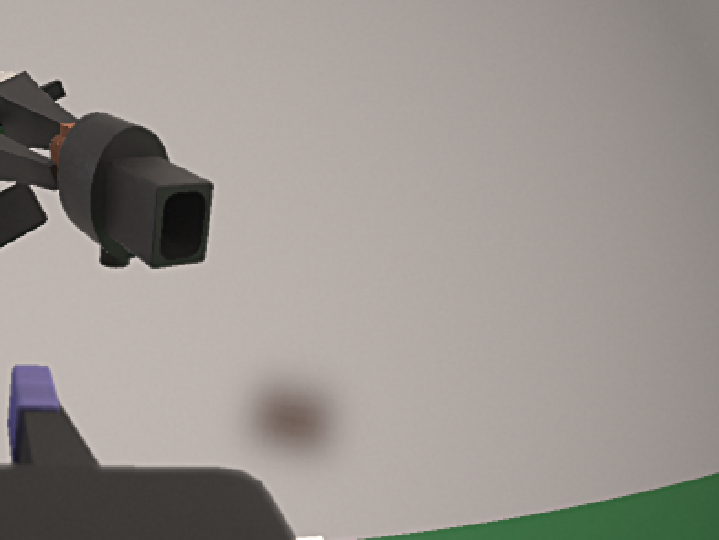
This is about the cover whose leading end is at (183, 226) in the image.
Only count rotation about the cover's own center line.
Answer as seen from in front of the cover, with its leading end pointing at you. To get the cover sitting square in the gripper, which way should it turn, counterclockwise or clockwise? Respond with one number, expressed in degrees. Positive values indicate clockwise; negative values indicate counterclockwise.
-19

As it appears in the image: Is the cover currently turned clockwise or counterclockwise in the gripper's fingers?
Clockwise

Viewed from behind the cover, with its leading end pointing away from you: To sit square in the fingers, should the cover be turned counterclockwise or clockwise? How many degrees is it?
19 degrees clockwise

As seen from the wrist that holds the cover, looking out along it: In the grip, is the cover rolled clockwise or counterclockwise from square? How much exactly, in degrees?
19 degrees counterclockwise
